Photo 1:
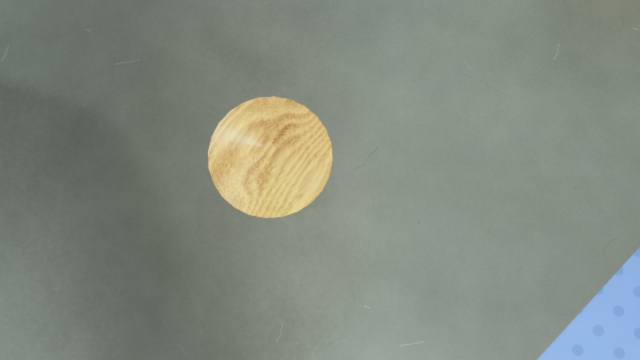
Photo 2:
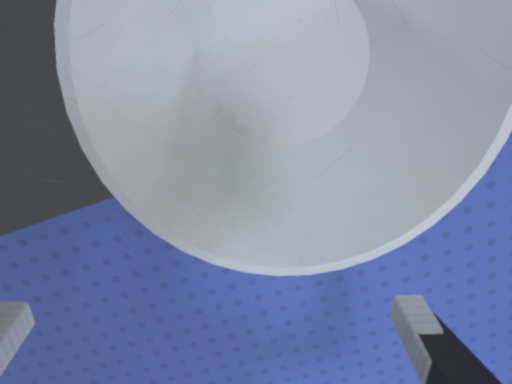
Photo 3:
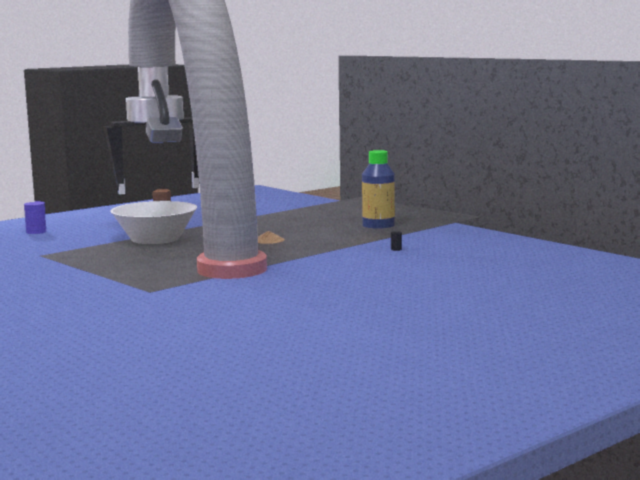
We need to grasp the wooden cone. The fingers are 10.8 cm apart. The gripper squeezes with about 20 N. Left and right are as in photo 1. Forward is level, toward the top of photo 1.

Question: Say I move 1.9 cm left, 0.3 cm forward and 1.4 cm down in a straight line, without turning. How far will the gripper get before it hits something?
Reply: All the way
